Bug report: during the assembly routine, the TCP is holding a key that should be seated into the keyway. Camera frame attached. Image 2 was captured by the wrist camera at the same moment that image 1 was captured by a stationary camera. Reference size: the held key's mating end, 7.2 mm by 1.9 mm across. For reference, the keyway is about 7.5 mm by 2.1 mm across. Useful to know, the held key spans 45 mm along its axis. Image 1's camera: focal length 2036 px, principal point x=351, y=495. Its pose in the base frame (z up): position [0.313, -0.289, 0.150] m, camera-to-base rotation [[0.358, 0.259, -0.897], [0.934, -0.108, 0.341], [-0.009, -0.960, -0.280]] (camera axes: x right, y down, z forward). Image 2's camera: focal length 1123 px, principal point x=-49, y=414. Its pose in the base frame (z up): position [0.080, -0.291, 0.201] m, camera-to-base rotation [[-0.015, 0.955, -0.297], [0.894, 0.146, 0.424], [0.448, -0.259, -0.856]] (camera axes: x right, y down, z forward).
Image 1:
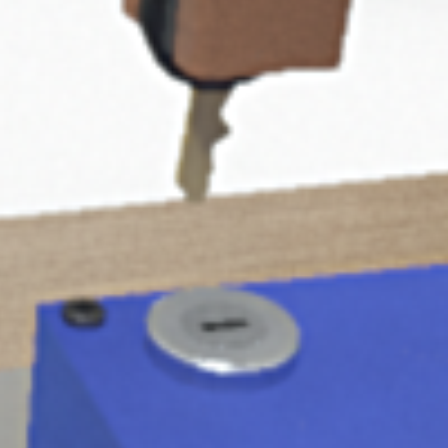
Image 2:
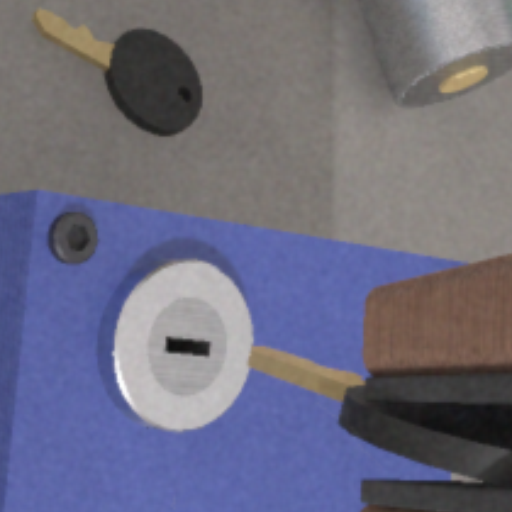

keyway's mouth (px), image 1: x=224, y=325
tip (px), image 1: x=194, y=199
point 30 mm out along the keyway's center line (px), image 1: x=249, y=144
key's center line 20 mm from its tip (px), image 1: x=217, y=81
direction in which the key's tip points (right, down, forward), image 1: [-0.21, 0.69, 0.69]
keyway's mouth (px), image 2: x=187, y=346
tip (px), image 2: x=257, y=354
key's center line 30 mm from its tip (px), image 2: x=470, y=430
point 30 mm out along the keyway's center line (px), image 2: x=359, y=362
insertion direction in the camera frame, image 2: [-0.44, -0.11, 0.89]
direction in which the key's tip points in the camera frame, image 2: [-0.40, -0.28, 0.87]
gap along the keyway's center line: 21.9 mm
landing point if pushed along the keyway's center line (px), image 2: x=142, y=343
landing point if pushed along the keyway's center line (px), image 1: x=178, y=331
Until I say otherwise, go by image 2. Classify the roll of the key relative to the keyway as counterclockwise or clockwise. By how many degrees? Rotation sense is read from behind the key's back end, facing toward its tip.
counterclockwise, 1°
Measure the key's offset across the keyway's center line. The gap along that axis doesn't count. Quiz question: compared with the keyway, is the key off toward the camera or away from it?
Toward it
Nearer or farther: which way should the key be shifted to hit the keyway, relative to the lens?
Farther
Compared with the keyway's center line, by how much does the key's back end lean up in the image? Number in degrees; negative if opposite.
-10
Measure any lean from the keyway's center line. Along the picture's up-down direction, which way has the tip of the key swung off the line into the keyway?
Upward
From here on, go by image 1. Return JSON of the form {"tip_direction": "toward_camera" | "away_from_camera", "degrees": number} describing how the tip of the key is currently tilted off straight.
{"tip_direction": "away_from_camera", "degrees": 9}
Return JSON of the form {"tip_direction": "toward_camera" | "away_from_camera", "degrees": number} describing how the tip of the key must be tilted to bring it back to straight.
{"tip_direction": "toward_camera", "degrees": 9}
